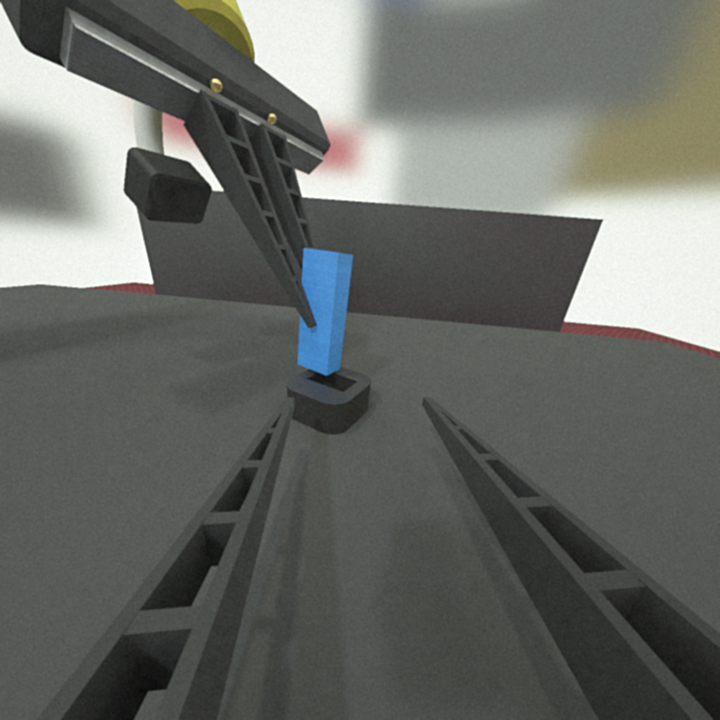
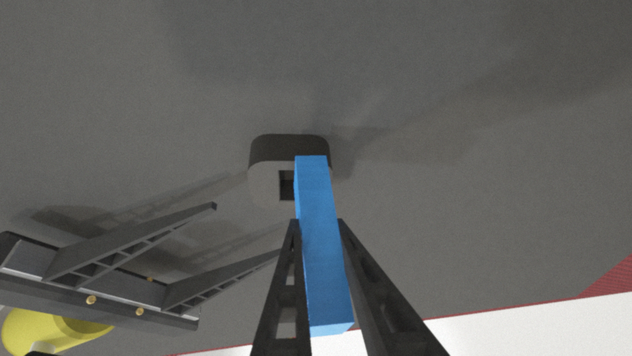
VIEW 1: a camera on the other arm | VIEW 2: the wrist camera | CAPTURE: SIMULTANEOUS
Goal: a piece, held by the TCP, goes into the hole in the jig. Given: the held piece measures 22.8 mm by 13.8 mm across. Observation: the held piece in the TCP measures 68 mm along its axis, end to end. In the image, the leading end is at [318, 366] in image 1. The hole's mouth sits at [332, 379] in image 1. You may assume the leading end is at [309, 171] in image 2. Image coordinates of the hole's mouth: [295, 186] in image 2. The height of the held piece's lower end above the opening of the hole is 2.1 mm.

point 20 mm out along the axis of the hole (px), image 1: [333, 347]
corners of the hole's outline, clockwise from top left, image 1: [306, 378], [323, 368], [358, 380], [343, 391]
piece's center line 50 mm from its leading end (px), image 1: [325, 285]
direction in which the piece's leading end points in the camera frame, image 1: [-0.13, 0.92, 0.36]
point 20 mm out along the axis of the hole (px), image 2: [296, 220]
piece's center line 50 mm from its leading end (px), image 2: [321, 276]
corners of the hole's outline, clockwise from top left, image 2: [278, 170], [313, 170], [310, 201], [280, 201]
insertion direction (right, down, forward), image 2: [-0.06, -0.77, 0.63]
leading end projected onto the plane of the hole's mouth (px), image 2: [308, 168]
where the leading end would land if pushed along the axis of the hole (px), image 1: [318, 369]
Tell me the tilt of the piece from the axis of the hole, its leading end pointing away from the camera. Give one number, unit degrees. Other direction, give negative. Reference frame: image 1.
-1
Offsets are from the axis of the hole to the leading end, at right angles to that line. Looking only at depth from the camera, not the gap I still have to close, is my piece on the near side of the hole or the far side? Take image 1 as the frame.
It's on the far side.
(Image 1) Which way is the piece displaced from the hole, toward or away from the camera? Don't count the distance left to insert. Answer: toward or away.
away
